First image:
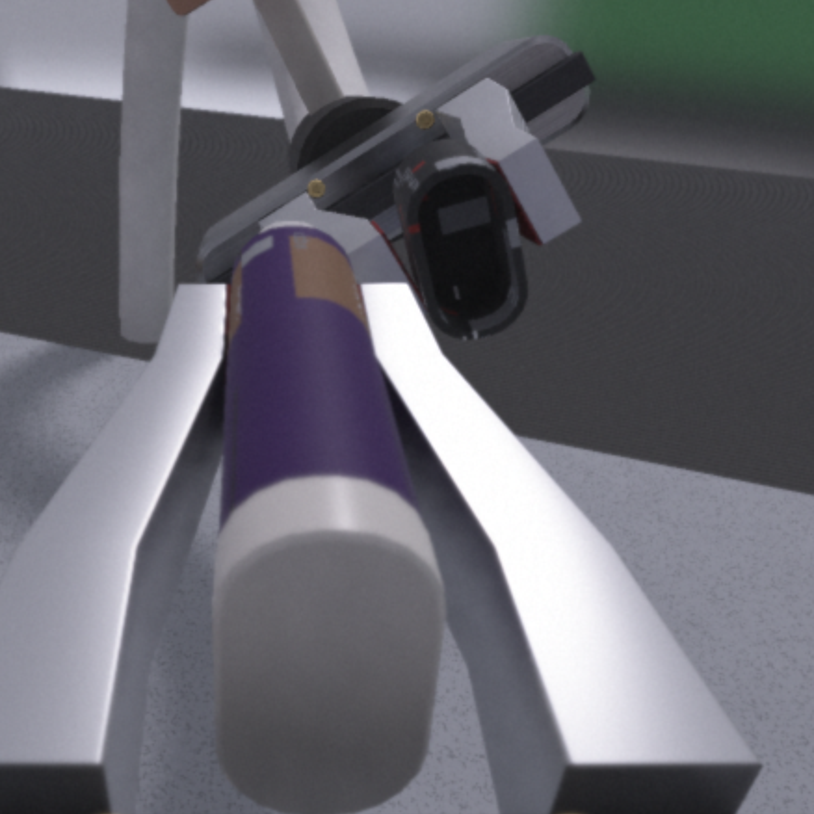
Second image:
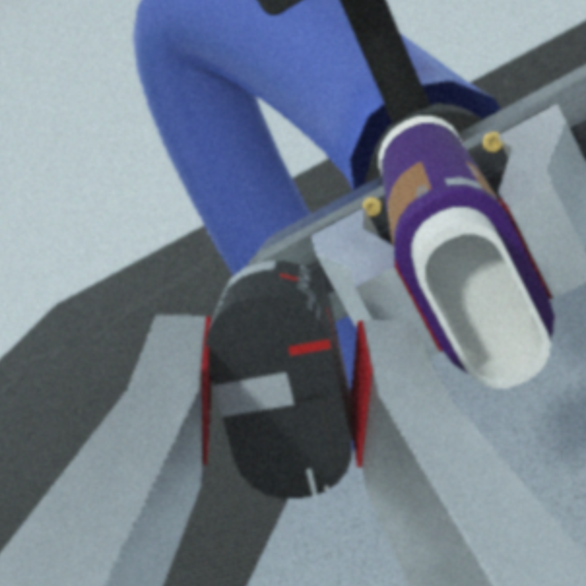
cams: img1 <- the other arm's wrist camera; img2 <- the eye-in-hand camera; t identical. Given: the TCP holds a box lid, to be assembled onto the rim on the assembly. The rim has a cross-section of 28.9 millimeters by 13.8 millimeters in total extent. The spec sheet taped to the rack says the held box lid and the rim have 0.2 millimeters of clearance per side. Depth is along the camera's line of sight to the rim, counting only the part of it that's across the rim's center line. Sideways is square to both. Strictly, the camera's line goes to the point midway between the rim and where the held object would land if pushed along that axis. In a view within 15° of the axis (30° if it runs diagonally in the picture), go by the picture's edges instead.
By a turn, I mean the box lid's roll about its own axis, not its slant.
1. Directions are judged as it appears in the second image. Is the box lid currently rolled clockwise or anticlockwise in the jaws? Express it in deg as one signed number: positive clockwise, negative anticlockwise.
-15
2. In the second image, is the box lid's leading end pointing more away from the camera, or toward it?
away
